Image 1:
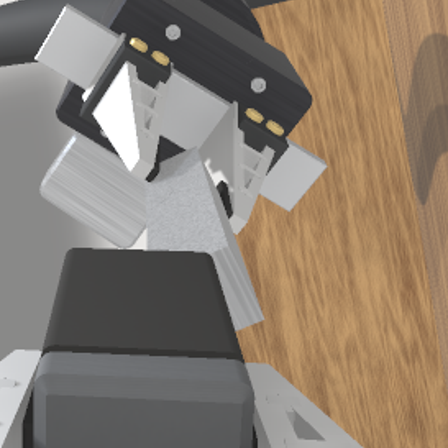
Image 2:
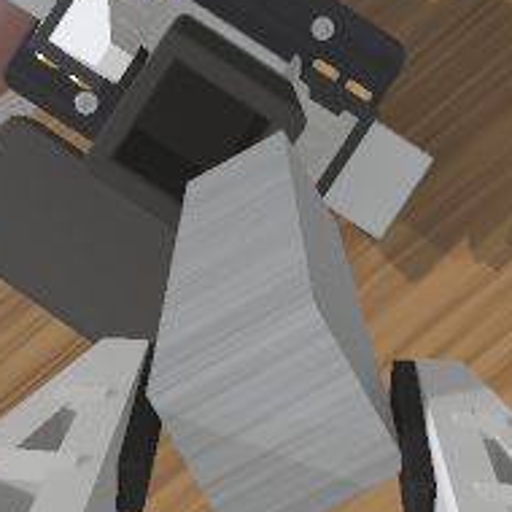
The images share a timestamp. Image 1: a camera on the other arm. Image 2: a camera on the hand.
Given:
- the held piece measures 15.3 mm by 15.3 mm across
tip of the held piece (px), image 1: [206, 300]
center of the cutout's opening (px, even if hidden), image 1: [137, 317]
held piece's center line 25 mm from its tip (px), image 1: [195, 245]
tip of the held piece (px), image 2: [262, 202]
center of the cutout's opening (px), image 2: [194, 142]
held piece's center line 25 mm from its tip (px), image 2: [265, 258]
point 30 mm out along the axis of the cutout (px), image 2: [185, 187]
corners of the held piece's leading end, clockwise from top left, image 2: [187, 182], [282, 129], [336, 223], [241, 275]
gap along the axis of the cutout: 5.8 mm
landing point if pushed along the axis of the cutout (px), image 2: [261, 193]
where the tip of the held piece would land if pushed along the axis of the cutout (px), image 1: [210, 315]
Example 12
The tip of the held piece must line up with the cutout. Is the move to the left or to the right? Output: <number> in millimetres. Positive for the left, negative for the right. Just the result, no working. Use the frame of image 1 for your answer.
12.1
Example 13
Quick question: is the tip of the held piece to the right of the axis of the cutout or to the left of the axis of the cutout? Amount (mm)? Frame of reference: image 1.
12.1 mm right
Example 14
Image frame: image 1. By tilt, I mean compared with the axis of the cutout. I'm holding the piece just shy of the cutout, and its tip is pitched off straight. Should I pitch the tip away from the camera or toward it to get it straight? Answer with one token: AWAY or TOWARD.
TOWARD
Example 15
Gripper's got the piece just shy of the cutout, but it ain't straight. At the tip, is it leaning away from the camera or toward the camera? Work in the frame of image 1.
Away
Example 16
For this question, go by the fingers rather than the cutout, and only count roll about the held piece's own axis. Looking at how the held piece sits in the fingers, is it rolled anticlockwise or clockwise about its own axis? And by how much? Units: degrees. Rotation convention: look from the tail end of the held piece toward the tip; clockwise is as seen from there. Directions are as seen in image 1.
32° anticlockwise
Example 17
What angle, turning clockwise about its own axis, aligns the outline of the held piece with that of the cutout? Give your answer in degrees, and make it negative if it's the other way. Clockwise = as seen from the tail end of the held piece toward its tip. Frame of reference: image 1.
-27
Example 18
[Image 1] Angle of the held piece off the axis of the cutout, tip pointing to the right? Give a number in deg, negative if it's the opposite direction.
-1
